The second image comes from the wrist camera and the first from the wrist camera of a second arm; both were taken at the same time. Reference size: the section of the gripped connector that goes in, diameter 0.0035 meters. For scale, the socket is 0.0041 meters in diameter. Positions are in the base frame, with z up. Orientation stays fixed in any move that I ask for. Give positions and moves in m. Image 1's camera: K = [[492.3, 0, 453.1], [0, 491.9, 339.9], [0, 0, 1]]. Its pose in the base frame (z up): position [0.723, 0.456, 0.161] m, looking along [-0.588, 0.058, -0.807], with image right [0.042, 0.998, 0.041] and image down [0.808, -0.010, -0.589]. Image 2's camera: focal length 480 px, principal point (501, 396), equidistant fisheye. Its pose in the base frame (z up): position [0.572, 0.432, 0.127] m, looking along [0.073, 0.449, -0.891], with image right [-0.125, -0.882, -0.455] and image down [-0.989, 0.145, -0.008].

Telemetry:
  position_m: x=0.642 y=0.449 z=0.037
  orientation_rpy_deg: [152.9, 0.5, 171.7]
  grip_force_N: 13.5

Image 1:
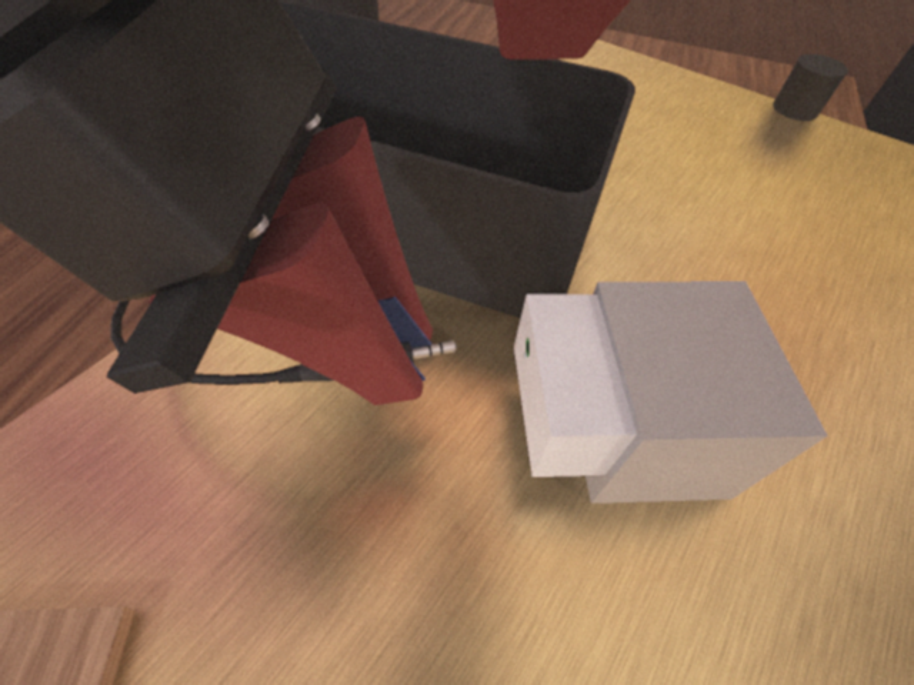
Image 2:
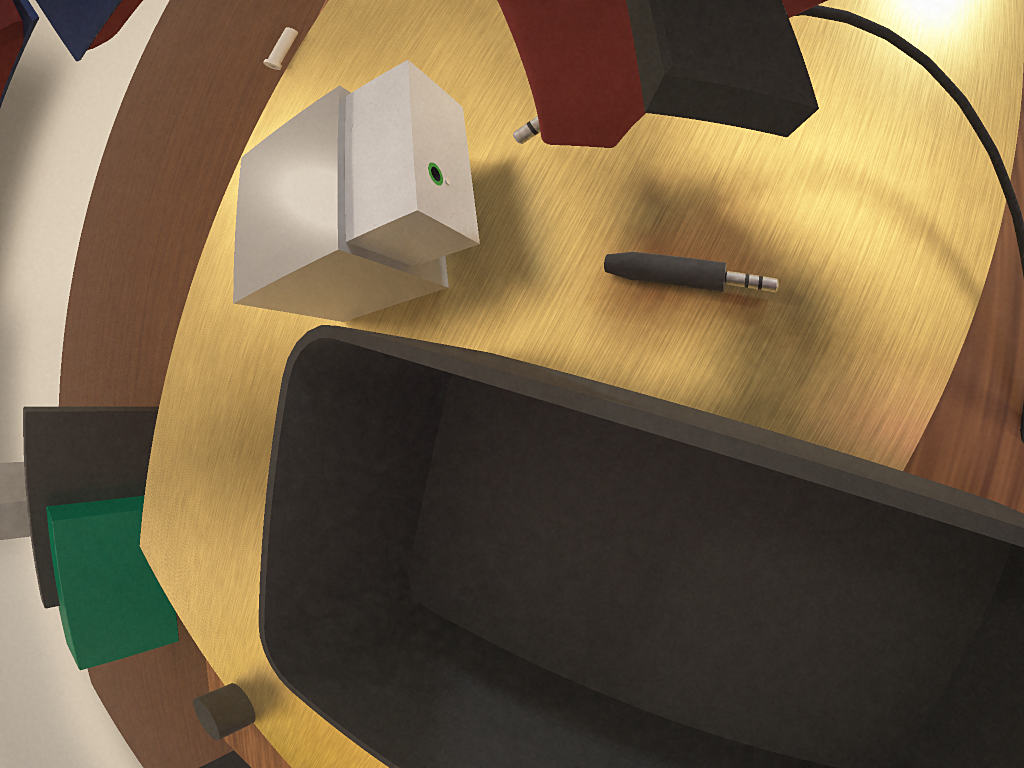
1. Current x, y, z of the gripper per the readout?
x=0.642 y=0.449 z=0.037
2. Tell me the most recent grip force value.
13.5 N
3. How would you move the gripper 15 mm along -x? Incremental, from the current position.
x=-0.015 y=0.000 z=0.000
